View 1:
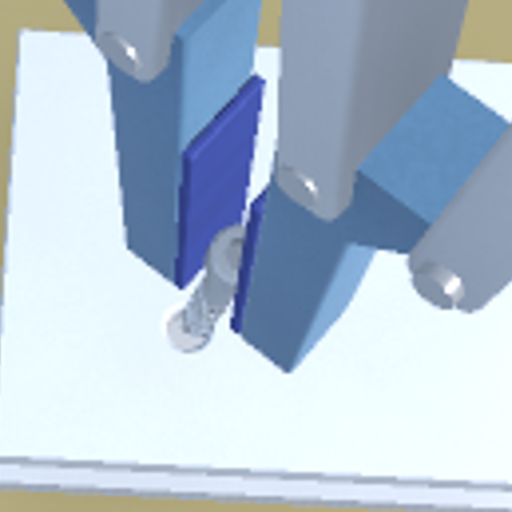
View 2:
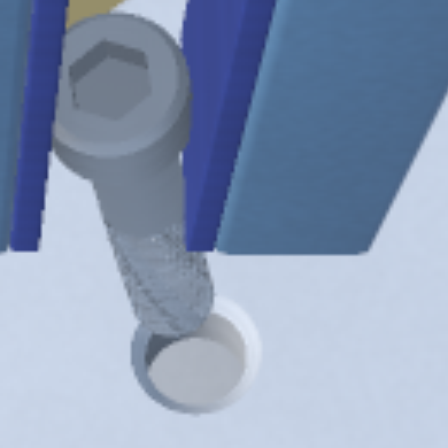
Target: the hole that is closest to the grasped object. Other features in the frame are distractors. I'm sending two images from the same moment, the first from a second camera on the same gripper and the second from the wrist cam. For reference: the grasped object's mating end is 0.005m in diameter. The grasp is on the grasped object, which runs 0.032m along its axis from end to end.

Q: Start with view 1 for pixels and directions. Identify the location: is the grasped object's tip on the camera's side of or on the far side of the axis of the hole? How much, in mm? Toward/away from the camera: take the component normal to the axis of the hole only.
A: 1.2 mm to the camera's side
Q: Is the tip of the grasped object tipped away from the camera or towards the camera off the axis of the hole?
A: Away
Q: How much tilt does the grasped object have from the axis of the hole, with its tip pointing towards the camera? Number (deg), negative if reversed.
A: -2
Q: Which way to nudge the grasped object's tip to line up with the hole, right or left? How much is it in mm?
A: 0.9 mm left
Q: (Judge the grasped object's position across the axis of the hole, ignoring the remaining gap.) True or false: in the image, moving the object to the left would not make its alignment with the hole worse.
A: True
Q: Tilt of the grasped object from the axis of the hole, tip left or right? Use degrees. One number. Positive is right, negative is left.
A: -5
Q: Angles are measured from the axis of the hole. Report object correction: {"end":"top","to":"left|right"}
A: {"end":"top","to":"left"}
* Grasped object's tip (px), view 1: (196, 320)
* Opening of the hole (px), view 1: (187, 327)
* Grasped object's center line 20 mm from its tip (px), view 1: (222, 282)
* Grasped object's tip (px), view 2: (173, 298)
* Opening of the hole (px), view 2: (196, 352)
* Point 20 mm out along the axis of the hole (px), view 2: (196, 233)
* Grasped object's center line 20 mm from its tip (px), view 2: (136, 171)
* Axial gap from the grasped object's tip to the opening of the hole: 7.5 mm
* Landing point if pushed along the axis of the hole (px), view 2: (173, 341)
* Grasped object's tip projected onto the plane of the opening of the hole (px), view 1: (191, 336)
